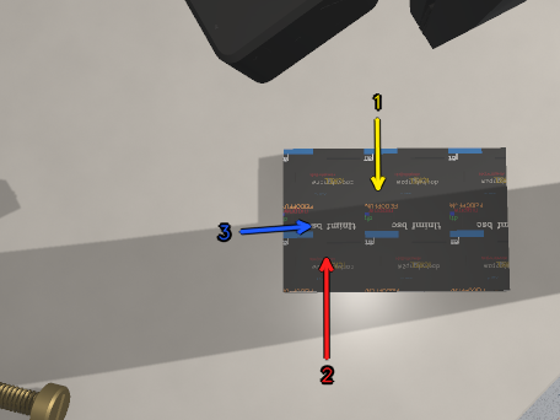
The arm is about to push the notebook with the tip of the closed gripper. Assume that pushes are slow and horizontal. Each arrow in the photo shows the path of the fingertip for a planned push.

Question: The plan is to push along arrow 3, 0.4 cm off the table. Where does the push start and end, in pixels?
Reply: From (241, 231) to (308, 226)

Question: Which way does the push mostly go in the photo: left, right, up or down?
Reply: right

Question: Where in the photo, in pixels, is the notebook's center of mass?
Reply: (394, 220)

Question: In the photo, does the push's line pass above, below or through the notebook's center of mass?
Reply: Through it

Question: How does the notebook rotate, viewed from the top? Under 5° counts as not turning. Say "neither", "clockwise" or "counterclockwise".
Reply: neither
